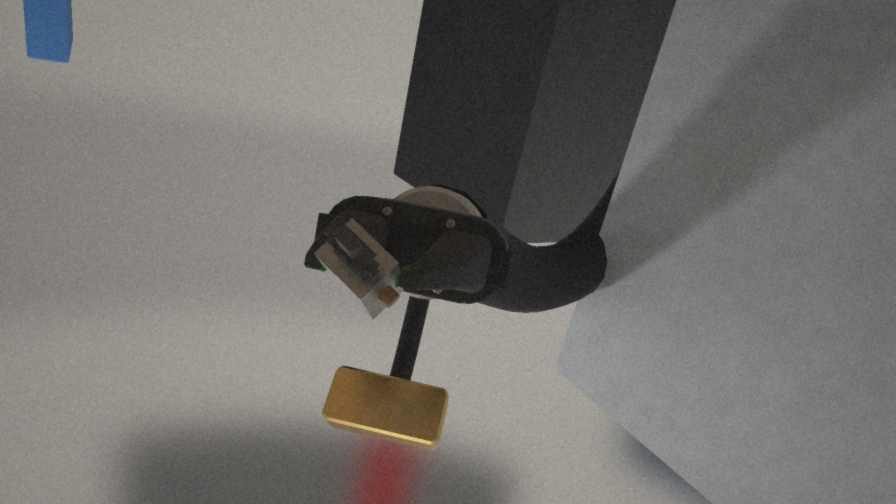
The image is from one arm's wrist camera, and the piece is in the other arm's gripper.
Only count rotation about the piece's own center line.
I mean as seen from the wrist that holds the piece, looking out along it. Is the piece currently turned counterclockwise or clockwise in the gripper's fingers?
Counterclockwise
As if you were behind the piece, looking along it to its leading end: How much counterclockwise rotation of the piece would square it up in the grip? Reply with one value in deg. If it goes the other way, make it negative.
-31
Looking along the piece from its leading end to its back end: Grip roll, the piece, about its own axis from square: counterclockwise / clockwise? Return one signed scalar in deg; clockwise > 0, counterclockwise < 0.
31
